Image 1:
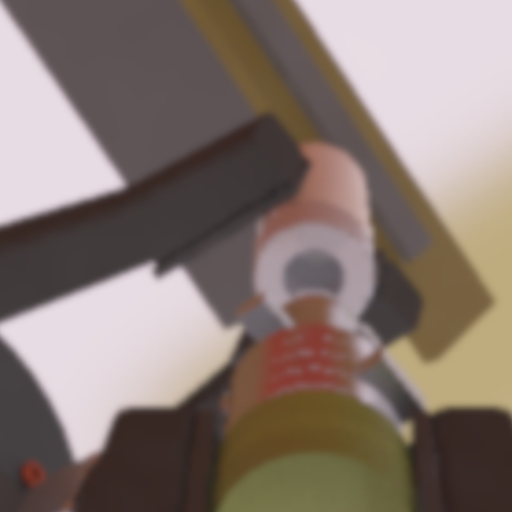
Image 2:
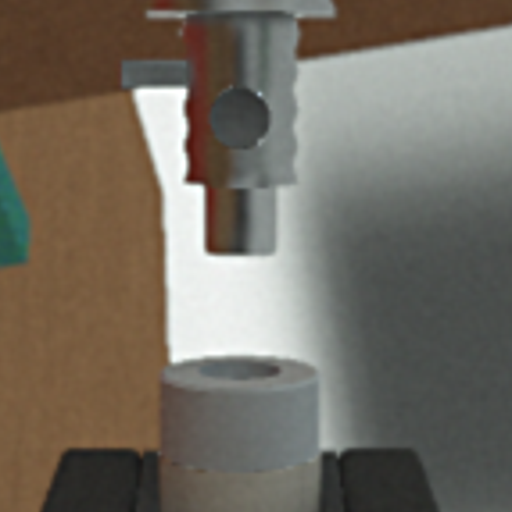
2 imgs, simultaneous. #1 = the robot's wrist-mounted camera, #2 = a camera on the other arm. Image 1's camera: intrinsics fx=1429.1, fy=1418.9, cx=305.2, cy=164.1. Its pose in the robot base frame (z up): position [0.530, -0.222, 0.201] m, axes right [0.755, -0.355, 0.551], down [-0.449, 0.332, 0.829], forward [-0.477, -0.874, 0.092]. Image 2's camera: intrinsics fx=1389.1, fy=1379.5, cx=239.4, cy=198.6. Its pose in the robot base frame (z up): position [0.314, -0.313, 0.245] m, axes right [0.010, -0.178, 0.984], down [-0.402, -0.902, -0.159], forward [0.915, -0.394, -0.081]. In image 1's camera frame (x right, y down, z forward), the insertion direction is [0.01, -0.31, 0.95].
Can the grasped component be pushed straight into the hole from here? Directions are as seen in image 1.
Yes. It's lined up and straight, so slide it straight in.
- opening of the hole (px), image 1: [313, 278]
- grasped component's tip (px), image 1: [313, 314]
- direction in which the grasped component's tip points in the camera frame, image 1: [0.01, -0.31, 0.95]
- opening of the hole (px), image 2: [239, 370]
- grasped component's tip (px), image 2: [240, 253]
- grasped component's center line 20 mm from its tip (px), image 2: [240, 50]
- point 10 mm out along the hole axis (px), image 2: [239, 270]
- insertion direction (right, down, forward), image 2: [0.00, 1.00, 0.10]
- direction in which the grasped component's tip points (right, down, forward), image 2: [0.00, 1.00, 0.10]
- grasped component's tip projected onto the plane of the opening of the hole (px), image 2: [240, 370]
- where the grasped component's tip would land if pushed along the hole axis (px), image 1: [313, 278]
